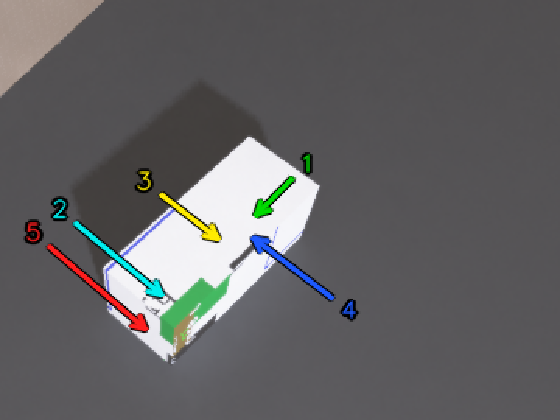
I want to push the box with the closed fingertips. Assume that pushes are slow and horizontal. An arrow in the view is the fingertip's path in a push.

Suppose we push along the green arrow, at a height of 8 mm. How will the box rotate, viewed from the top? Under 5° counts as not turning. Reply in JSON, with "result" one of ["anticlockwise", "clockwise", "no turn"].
{"result": "no turn"}
